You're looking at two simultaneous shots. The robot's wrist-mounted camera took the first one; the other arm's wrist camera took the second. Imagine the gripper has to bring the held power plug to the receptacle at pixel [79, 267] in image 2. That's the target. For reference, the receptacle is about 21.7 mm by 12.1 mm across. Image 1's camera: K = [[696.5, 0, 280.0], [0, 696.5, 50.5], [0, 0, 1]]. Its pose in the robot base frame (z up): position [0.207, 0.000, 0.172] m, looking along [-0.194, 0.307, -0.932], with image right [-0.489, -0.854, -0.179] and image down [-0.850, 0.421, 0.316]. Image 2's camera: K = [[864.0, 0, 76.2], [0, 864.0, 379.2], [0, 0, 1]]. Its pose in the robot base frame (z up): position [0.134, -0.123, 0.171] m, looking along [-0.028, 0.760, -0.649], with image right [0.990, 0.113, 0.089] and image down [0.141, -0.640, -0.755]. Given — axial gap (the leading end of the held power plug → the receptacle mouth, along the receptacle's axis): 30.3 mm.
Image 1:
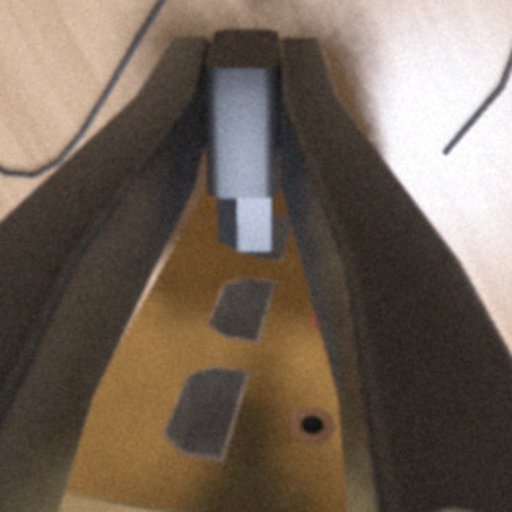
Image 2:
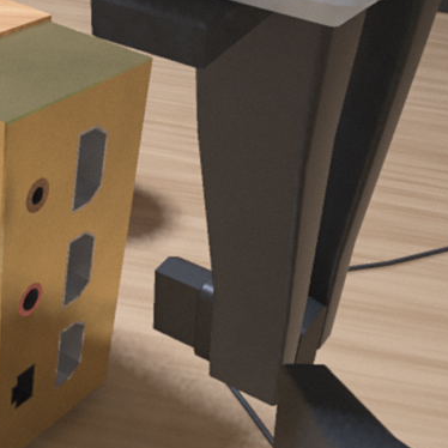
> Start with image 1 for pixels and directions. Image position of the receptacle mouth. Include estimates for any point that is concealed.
(241, 306)
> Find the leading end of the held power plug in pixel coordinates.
(246, 222)
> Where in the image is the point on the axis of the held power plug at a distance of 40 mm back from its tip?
(244, 55)
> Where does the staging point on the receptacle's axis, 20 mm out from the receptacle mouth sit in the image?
(241, 237)
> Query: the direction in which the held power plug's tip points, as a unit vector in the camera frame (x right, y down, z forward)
[-0.01, 0.94, 0.35]
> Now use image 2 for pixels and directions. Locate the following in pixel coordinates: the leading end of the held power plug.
(164, 288)
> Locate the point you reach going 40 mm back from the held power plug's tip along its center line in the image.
(301, 349)
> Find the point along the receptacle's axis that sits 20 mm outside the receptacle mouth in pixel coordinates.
(135, 295)
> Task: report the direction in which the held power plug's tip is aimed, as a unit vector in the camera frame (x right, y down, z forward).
[-0.80, -0.42, 0.43]
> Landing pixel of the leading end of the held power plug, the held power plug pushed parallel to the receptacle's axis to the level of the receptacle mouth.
(75, 245)
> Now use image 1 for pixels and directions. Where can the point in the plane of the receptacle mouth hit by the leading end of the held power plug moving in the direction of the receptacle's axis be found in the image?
(246, 333)
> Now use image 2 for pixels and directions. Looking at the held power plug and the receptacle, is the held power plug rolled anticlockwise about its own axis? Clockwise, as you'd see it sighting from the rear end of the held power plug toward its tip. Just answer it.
yes
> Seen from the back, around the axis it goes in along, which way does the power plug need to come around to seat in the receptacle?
Clockwise
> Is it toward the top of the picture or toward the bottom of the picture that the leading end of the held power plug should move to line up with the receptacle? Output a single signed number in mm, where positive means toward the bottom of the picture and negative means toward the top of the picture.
5
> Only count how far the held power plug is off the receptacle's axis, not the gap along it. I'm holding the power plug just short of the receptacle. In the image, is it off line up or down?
up
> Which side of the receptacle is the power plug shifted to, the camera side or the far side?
The camera side, 8 mm.
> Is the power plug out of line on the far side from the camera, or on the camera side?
On the camera side, 8 mm.
